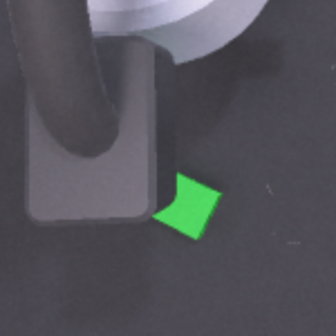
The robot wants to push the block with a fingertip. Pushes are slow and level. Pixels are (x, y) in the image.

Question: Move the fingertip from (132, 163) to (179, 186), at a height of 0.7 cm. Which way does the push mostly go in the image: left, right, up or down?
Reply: right

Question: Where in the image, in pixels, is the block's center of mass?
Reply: (187, 205)

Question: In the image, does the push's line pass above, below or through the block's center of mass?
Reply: Above it

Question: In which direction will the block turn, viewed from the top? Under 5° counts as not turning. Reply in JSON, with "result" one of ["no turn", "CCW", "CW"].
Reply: {"result": "CW"}
